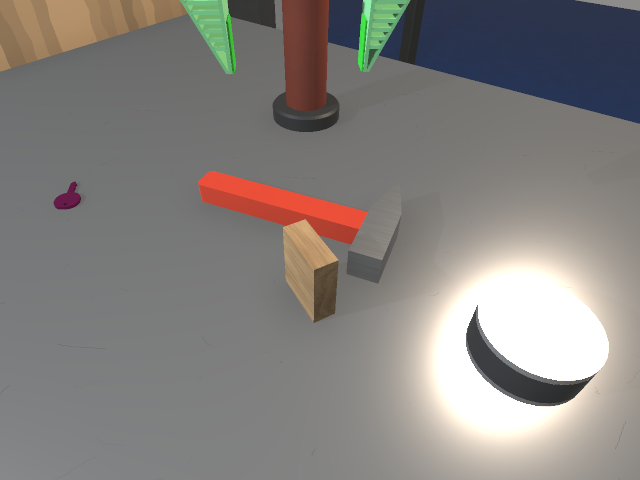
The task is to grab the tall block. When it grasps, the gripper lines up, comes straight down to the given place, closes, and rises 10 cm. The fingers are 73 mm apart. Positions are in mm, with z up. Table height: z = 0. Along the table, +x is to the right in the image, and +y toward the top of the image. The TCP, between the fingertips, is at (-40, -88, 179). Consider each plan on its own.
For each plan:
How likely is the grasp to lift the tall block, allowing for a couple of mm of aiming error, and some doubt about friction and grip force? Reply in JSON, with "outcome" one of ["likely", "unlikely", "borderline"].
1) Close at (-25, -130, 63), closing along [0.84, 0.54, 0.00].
{"outcome": "borderline"}
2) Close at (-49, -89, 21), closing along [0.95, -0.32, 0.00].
{"outcome": "unlikely"}
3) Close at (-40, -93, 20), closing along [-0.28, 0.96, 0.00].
{"outcome": "unlikely"}
